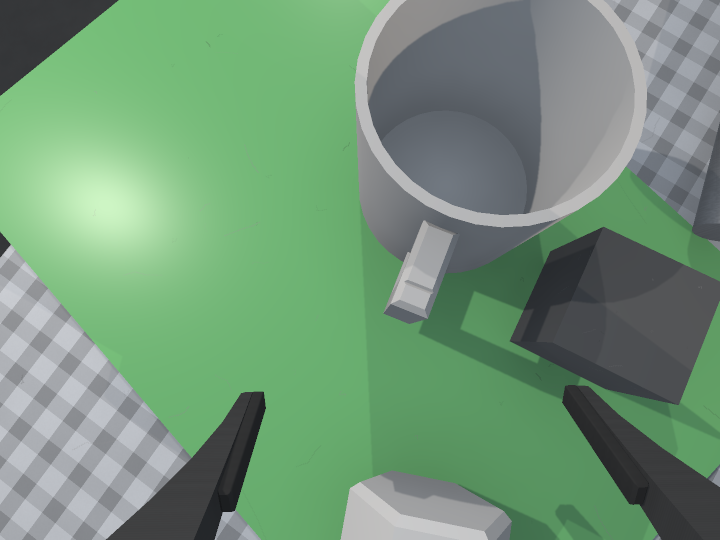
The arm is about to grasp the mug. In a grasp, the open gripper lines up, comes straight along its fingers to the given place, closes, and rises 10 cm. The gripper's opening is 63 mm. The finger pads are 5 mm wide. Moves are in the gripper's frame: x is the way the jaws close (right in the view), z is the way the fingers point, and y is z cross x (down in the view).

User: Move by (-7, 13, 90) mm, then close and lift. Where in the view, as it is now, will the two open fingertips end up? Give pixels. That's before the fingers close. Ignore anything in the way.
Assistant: (295, 285) and (448, 282)

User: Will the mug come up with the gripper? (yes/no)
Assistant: yes
